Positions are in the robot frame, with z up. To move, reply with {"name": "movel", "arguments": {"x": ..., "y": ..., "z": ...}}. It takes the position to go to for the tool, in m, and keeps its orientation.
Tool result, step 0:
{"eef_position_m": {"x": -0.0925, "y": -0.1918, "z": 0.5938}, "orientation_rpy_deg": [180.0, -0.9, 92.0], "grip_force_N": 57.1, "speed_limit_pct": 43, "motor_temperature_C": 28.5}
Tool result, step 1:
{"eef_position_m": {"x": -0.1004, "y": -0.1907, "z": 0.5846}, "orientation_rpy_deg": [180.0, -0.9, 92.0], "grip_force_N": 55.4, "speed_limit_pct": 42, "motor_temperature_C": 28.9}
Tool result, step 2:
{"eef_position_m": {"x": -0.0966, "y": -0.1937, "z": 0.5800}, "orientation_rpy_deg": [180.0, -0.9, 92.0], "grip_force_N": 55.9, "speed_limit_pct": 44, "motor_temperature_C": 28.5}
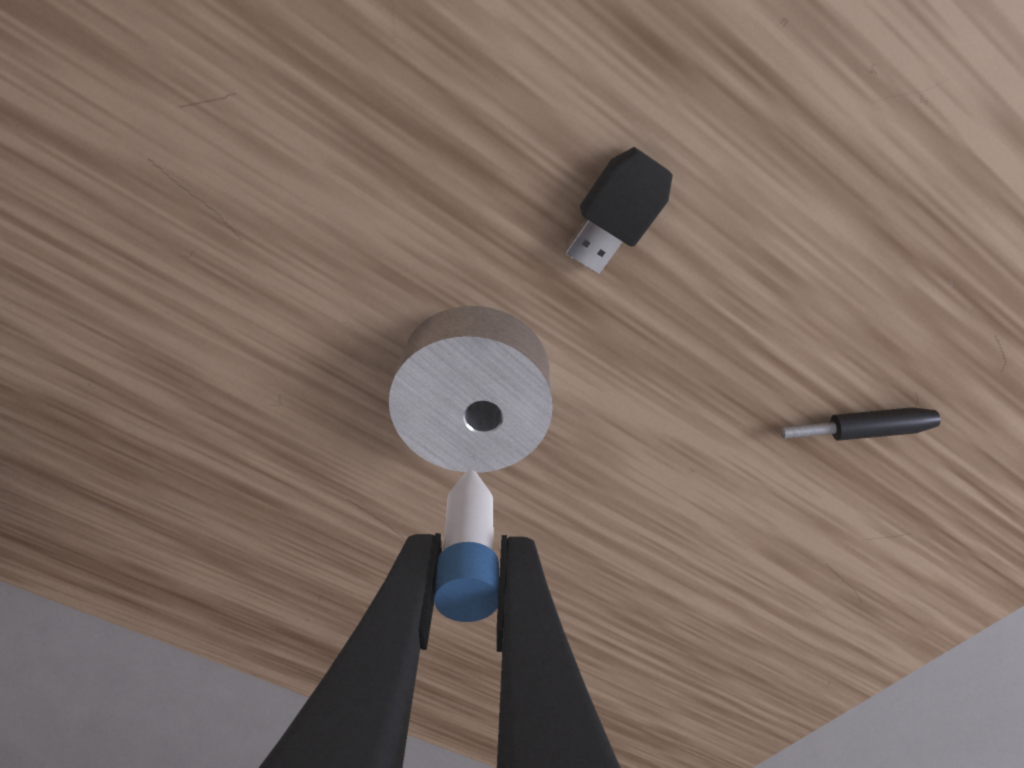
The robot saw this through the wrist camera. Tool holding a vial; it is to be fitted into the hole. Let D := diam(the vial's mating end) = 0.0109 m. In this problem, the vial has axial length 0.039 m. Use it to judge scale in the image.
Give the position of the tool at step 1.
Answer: {"x": -0.1004, "y": -0.1907, "z": 0.5846}

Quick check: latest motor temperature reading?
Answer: 28.5 C

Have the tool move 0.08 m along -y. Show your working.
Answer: Now at {"x": -0.0966, "y": -0.1937, "z": 0.5800}
Move by {"x": 0.0000, "y": -0.0800, "z": 0.0000}
x: -0.0966 + 0.0000 = -0.0966
y: -0.1937 - 0.0800 = -0.2737
z: 0.5800 + 0.0000 = 0.5800
Final answer: {"name": "movel", "arguments": {"x": -0.0966, "y": -0.2737, "z": 0.5800}}
